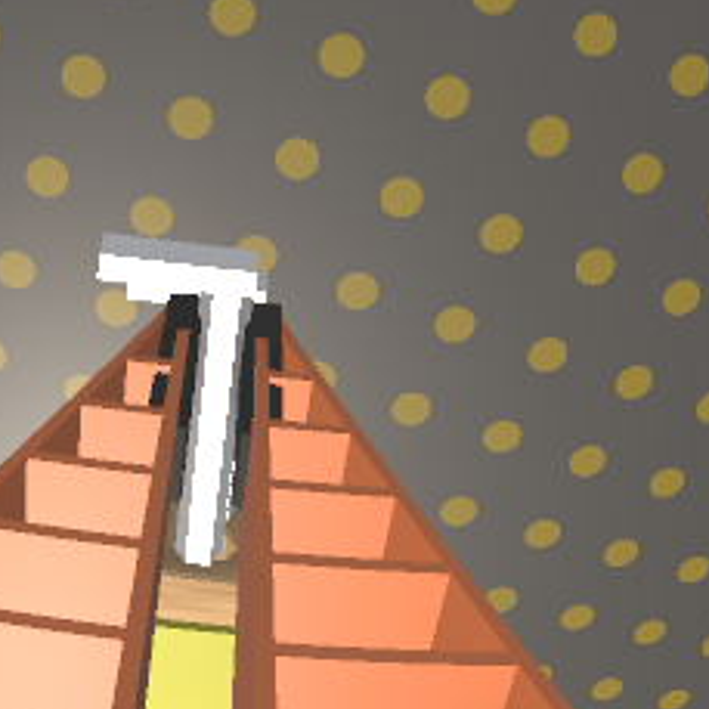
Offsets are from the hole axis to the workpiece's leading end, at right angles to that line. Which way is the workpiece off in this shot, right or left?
It's off to the left.

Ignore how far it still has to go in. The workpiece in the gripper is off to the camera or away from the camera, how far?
To the camera, 7.6 mm.

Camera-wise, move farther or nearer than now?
Farther

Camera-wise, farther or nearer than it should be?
Nearer
